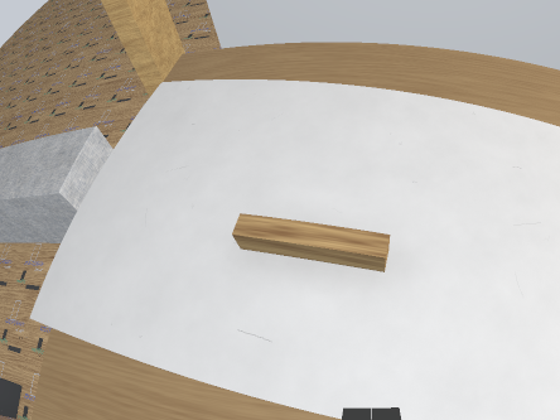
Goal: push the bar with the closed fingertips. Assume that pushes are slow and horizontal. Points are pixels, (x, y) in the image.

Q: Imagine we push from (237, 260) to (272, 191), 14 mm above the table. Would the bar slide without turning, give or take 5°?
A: No.
